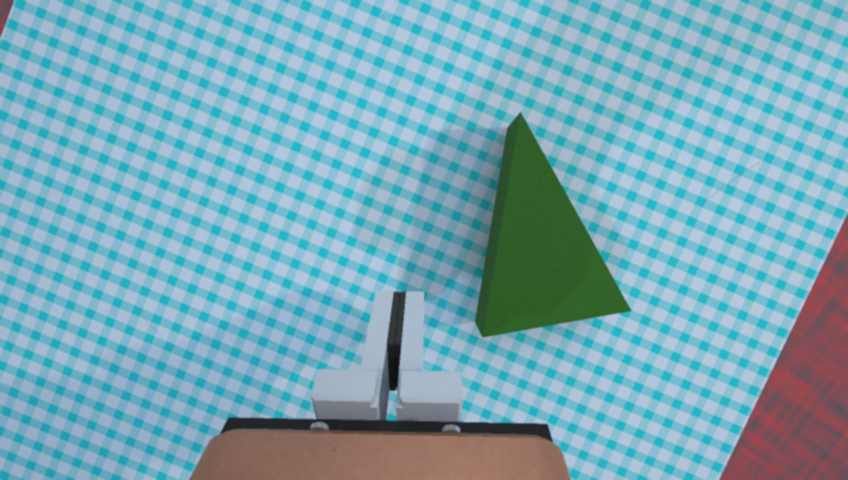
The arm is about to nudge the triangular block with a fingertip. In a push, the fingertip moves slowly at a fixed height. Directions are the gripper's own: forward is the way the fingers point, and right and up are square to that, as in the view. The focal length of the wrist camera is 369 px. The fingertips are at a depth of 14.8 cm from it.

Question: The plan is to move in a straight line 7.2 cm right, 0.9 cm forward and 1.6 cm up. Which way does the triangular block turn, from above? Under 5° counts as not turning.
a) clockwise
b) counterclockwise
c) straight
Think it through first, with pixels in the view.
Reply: The push goes from (400, 314) to (582, 272).
In the view, it goes mostly right.
The center of mass is at (536, 252). Projected to the push's height, it's at (541, 253).
The push's line passes below the center of mass.
Pushing right, below the center of mass, turns it counterclockwise.
Answer: b
